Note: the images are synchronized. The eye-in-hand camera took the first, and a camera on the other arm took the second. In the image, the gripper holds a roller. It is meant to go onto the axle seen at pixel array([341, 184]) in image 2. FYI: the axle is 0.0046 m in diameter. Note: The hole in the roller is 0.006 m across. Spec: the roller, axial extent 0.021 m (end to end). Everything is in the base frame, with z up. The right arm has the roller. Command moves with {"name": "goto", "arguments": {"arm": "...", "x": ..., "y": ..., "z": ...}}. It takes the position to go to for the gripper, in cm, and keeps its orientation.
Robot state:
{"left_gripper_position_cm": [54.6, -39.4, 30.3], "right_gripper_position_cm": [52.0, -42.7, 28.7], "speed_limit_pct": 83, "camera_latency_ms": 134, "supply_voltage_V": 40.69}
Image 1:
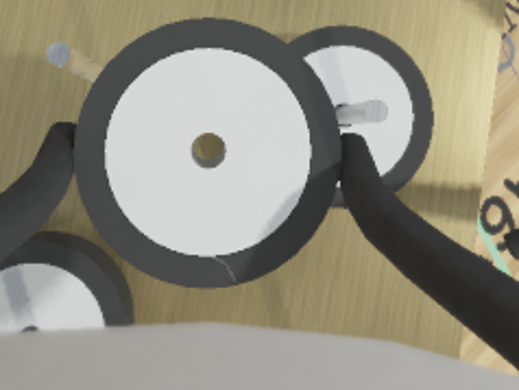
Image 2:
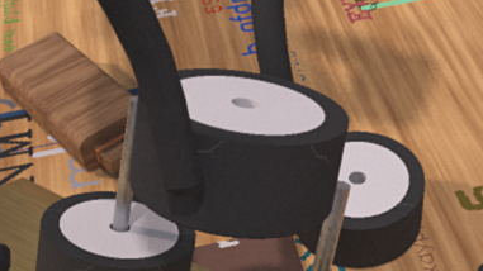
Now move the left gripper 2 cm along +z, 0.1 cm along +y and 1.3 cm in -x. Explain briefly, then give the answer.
Now at [54.6, -39.4, 30.3]
Move by [-1.3, 0.1, 2.0]
x: 54.6 - 1.3 = 53.3
y: -39.4 + 0.1 = -39.3
z: 30.3 + 2.0 = 32.3
So: {"name": "goto", "arguments": {"arm": "left", "x": 53.3, "y": -39.3, "z": 32.3}}
